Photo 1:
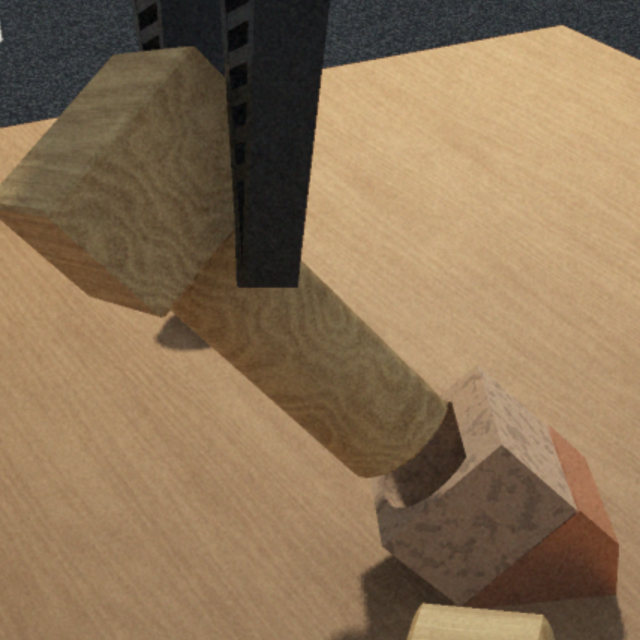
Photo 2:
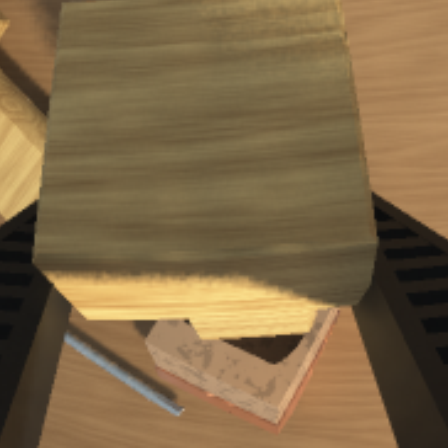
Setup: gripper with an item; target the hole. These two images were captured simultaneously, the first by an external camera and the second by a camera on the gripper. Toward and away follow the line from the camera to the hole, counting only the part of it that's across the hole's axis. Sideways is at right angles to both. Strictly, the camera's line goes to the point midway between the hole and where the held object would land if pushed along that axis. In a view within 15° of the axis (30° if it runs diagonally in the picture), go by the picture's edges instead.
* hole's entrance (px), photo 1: (430, 452)
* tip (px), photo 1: (401, 427)
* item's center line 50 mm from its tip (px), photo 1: (266, 301)
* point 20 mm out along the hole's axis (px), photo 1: (376, 407)
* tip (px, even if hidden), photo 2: (253, 304)
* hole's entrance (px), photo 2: (245, 314)
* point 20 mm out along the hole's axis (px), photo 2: (243, 291)
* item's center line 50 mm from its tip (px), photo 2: (235, 242)
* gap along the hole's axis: 10.0 mm
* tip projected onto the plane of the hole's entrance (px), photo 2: (254, 315)
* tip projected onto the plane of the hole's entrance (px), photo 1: (427, 449)
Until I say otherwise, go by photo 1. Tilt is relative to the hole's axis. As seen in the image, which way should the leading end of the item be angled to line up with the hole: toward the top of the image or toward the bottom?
top
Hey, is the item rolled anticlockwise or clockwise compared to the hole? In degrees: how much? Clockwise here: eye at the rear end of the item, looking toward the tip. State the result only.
anticlockwise, 30.1°
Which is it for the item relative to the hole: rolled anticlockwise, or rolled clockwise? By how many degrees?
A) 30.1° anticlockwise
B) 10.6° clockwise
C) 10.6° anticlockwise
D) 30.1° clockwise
A
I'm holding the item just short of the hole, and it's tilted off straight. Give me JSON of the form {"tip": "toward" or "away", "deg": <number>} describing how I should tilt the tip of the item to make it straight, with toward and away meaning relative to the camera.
{"tip": "toward", "deg": 2.9}
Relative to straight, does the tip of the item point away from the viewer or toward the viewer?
away
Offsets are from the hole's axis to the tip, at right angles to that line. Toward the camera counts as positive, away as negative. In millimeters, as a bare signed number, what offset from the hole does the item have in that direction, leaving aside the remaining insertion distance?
-2.3
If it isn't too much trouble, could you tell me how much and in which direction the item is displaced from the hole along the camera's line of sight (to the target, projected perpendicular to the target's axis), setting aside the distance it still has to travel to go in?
2.3 mm away from the camera
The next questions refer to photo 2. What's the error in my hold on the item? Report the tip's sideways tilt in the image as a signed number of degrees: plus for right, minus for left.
3.4°
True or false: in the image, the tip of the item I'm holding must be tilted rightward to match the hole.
False
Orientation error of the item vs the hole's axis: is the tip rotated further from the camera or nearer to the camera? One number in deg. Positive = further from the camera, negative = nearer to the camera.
+2.1
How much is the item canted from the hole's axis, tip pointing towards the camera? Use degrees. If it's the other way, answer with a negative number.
-2.1
